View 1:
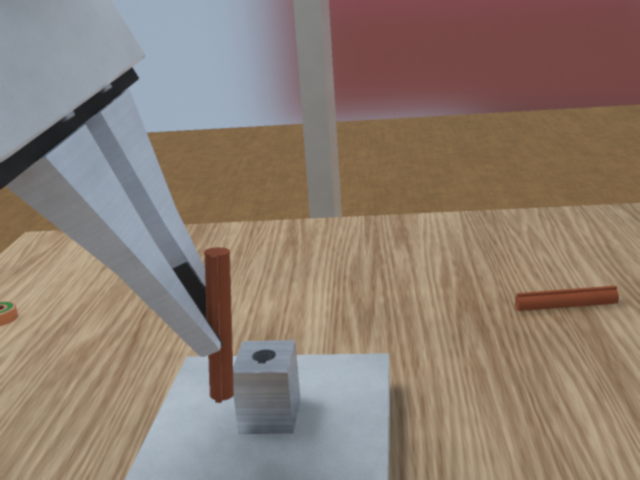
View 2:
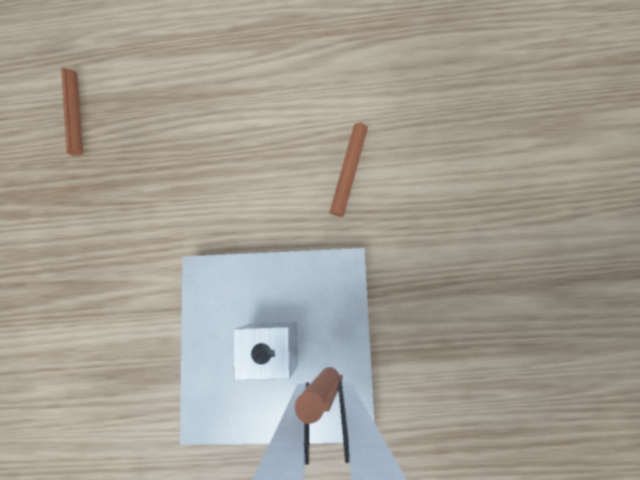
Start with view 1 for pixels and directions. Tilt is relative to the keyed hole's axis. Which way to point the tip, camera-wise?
Away from the camera.
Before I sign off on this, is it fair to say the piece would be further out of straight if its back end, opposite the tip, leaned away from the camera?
Yes
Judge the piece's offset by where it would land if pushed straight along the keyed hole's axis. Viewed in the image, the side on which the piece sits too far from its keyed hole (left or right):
Left
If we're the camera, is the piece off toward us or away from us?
toward us
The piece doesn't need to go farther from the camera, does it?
Yes, it does.
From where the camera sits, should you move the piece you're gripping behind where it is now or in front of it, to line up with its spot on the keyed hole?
Behind
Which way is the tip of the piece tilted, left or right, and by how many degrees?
Left, 5 degrees
